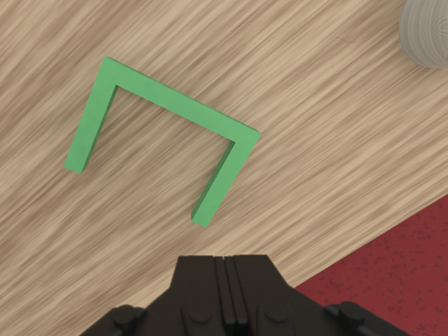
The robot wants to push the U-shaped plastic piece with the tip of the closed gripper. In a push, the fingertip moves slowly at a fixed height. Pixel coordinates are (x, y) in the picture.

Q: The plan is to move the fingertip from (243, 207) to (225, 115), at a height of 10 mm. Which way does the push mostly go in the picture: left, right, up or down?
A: up

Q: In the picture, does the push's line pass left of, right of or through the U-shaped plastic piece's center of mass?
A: Right of it

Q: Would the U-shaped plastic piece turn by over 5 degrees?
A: Yes.
